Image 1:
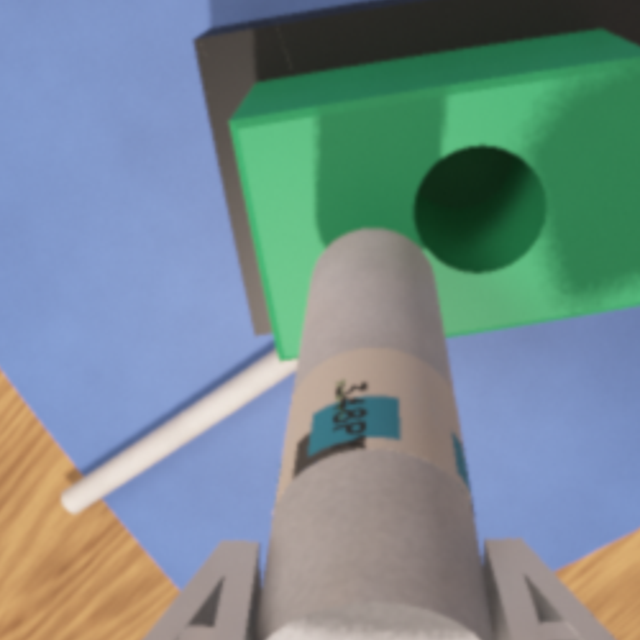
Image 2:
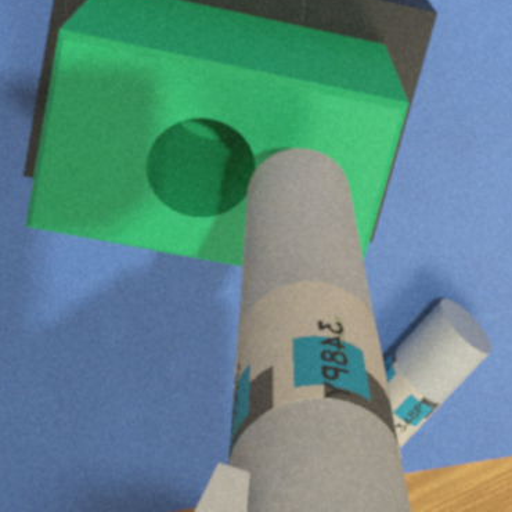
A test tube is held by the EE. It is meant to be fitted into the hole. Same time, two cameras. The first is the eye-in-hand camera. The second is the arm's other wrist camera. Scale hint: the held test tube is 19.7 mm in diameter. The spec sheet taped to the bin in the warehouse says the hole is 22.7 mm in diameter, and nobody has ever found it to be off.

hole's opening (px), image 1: (480, 210)
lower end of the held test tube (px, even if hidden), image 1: (373, 285)
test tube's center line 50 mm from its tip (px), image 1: (373, 456)
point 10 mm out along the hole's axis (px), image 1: (487, 229)
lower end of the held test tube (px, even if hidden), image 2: (298, 193)
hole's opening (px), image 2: (201, 168)
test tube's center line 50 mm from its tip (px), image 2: (309, 381)
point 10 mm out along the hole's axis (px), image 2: (196, 192)
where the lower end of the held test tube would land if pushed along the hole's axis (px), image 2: (297, 163)
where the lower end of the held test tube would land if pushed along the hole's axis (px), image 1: (372, 258)

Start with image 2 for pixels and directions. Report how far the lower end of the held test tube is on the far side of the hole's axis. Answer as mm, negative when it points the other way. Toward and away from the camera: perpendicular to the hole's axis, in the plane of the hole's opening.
-3

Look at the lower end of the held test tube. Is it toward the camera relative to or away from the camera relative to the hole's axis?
toward

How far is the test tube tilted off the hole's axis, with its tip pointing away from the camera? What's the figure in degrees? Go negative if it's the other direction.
0

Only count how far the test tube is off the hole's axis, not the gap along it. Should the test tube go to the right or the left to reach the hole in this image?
The left

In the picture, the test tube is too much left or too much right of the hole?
Too much right

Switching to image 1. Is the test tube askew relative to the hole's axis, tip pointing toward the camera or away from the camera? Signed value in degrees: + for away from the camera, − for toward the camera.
0

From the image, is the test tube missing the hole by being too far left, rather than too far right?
Yes

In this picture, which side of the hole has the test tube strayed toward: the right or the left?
It has strayed toward the left.
